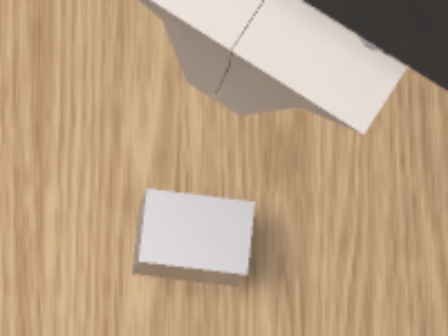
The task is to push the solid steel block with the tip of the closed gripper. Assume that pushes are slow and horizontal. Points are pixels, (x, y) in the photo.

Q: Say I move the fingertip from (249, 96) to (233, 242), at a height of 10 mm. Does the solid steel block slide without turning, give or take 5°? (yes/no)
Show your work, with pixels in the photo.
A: In the photo, it goes mostly down.
The center of mass is at (192, 238).
The push's line passes right of the center of mass.
Pushing down, right of the center of mass, turns it clockwise.
Answer: no
